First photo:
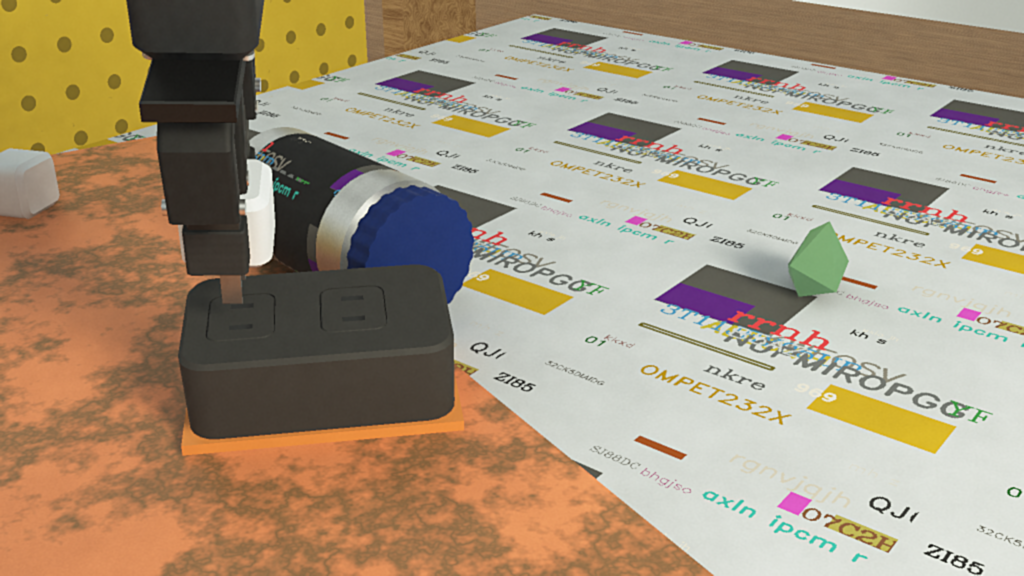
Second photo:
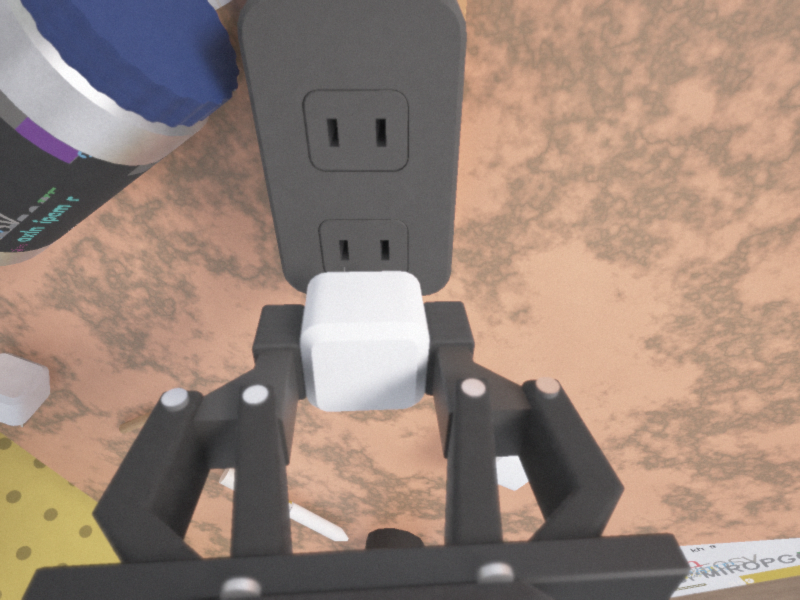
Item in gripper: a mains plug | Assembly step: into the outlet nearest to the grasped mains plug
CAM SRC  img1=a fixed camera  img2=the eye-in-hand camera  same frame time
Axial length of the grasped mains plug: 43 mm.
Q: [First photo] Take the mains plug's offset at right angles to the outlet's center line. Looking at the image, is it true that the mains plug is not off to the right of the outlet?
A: Yes
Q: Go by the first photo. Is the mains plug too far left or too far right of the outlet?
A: left
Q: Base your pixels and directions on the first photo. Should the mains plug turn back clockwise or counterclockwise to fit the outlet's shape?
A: counterclockwise
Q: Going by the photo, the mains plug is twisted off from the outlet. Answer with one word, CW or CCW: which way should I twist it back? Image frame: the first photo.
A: CCW
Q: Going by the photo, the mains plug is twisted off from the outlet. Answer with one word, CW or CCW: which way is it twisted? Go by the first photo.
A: CW
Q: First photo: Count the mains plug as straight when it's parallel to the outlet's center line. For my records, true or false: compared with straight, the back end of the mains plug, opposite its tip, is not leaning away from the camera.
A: True
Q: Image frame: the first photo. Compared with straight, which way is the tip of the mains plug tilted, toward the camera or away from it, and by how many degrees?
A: Away from the camera, 6°
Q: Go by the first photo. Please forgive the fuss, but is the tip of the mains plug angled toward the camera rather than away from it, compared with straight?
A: No
